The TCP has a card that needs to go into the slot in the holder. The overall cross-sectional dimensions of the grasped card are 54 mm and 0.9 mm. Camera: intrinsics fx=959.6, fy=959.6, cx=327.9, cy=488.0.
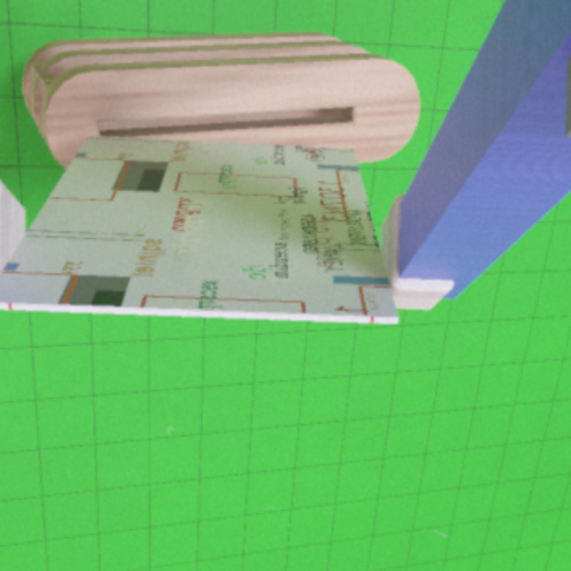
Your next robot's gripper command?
Swing the card's back end 18.4° right, pivoting on its tip. Twist it 2.1° counterclockwise, as seen from its back end. Move the card 5 mm right and 2 mm up in the image. Then push it straight in.

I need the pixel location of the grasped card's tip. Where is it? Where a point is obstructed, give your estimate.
[222, 144]

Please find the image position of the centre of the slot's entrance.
[232, 122]

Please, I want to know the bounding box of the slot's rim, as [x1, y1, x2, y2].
[99, 107, 354, 139]

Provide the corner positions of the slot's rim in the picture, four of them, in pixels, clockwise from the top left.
[99, 122], [354, 107], [354, 122], [100, 139]

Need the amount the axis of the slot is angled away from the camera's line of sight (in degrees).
19.9

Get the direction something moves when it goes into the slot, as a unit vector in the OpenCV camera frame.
[-0.36, -0.51, 0.78]

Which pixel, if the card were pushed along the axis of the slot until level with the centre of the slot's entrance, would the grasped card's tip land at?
[209, 133]
